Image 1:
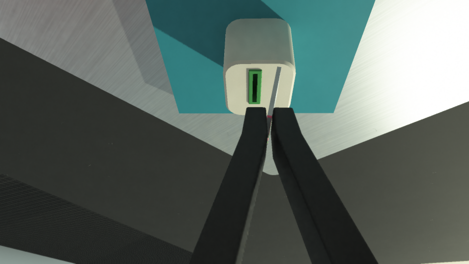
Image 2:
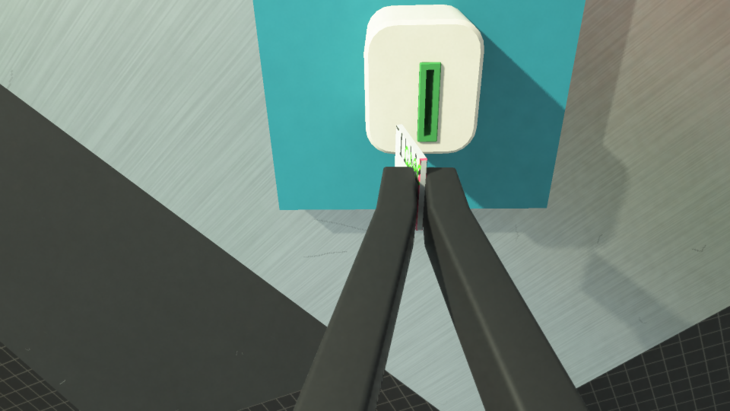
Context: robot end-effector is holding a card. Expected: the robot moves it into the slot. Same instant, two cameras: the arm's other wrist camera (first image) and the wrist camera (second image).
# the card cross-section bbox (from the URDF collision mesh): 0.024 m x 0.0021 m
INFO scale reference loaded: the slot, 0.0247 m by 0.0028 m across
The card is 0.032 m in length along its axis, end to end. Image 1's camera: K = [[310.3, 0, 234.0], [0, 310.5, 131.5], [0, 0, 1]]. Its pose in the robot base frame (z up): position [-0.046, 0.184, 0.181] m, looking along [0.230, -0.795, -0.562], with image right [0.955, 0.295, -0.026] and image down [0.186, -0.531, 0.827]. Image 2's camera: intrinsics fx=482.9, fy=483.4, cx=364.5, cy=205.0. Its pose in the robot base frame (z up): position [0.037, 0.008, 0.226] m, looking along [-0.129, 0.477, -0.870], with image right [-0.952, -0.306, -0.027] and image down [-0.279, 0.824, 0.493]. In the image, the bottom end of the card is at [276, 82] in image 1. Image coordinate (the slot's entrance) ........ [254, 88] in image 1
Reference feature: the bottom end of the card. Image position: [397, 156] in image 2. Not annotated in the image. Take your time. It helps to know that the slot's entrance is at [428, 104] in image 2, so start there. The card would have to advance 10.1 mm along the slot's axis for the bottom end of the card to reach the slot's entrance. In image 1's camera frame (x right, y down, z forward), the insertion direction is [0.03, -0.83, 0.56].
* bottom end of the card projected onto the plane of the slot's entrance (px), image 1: [275, 69]
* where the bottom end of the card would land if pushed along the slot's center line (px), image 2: [397, 145]
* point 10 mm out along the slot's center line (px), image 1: [255, 101]
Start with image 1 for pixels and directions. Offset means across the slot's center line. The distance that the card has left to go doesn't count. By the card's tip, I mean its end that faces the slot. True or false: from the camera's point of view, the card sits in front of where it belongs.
True
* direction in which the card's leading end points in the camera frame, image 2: [-0.17, -0.47, 0.87]
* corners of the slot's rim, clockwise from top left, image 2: [426, 69], [434, 69], [431, 136], [423, 136]
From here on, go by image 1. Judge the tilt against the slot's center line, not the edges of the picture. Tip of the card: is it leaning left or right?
Right.
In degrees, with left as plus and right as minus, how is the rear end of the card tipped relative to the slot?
+11°
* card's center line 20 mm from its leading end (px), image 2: [411, 179]
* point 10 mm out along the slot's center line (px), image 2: [431, 113]
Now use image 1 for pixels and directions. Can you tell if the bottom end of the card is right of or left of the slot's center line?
right
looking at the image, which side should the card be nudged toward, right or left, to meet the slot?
left
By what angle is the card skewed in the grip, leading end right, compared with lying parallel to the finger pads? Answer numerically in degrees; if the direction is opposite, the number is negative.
+11
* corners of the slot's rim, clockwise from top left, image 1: [252, 73], [257, 73], [256, 102], [252, 102]
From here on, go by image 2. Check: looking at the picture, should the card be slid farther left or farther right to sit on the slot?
Farther right
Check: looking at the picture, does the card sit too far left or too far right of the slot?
Too far left
